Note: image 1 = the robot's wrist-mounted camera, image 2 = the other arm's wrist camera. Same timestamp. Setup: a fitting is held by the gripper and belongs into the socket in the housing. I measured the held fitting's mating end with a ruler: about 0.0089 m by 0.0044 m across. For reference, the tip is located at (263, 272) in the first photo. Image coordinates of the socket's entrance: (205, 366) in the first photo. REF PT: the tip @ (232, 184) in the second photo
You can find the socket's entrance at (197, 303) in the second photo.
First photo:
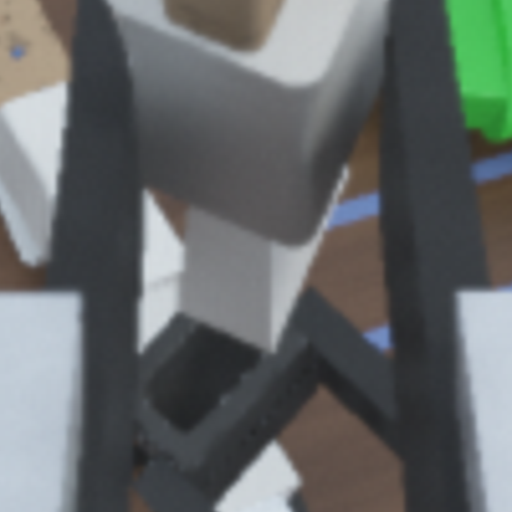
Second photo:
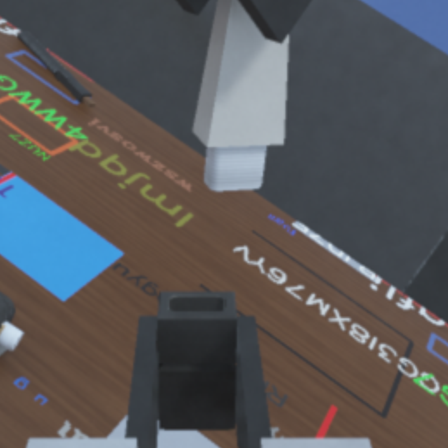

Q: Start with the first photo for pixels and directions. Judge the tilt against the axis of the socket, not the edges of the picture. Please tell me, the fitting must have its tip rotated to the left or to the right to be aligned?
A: To the right.

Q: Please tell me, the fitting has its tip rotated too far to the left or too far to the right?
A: Too far to the left.

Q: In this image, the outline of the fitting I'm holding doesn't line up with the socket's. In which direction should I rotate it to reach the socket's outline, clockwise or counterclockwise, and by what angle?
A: Clockwise, 20°.

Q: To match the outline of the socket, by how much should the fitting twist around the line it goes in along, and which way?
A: Clockwise, 20°.

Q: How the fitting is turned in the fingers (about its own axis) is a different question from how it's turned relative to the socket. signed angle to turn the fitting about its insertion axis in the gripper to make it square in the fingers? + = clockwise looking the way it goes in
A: -24°

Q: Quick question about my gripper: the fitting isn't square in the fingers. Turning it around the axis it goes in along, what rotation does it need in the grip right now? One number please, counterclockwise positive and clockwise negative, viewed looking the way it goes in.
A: 24°

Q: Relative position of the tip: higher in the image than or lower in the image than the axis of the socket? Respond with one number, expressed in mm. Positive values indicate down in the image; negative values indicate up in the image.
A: -2.3

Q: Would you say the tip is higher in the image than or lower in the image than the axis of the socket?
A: higher

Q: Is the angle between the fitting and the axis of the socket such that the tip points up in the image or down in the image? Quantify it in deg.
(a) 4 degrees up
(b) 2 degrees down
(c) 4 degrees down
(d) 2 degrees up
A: c

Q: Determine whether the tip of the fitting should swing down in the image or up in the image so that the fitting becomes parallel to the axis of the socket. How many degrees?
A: 4 degrees up
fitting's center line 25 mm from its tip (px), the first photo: (262, 158)
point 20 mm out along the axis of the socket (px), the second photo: (197, 195)
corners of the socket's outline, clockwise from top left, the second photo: (169, 295), (224, 295), (225, 310), (168, 310)
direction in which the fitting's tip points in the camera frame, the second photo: [-0.10, 0.94, 0.33]
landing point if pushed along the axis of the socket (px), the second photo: (230, 311)
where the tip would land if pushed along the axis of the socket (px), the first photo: (281, 332)
